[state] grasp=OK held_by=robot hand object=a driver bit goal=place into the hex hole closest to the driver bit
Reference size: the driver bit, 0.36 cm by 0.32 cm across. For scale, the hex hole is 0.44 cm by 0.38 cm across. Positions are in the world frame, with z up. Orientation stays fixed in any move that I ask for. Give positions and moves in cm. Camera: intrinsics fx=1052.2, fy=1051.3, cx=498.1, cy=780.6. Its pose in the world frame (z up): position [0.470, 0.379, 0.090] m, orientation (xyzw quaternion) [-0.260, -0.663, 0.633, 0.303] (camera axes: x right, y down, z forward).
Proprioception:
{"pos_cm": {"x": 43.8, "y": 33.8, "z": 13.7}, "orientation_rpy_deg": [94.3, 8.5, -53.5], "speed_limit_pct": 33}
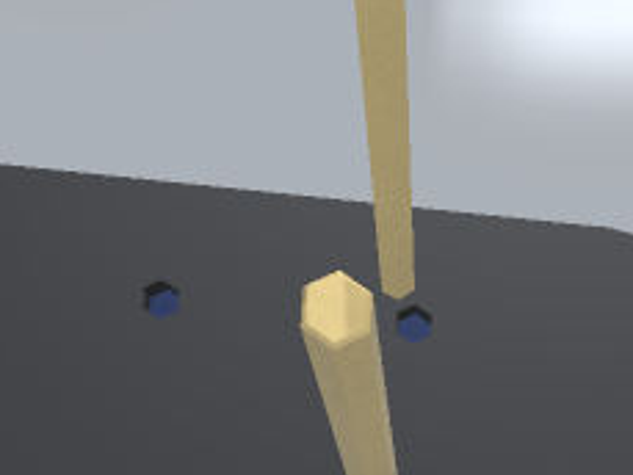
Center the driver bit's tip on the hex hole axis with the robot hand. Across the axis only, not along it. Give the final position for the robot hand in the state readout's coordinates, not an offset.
{"x": 43.7, "y": 33.9, "z": 13.9}
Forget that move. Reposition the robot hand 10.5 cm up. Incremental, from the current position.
{"x": 0.0, "y": 0.0, "z": 10.5}
